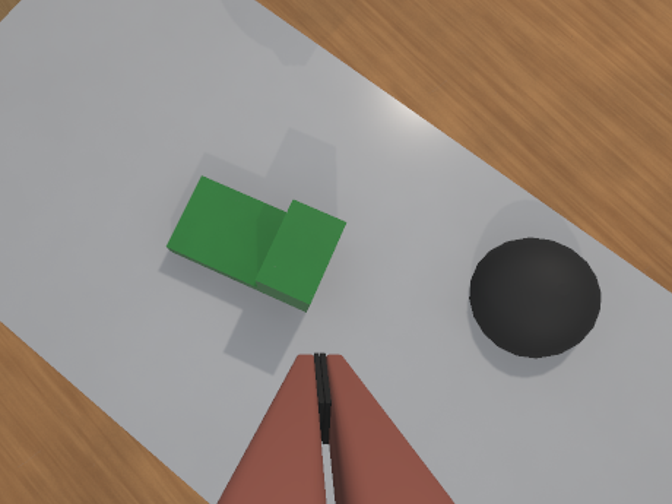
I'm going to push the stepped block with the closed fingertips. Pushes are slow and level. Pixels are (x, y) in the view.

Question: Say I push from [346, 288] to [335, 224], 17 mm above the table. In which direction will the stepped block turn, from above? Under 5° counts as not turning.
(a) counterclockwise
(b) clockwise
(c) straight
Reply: a

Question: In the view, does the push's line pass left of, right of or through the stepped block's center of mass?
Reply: Right of it

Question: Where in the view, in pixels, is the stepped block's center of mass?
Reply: [271, 248]

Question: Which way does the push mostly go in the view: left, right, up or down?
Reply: up
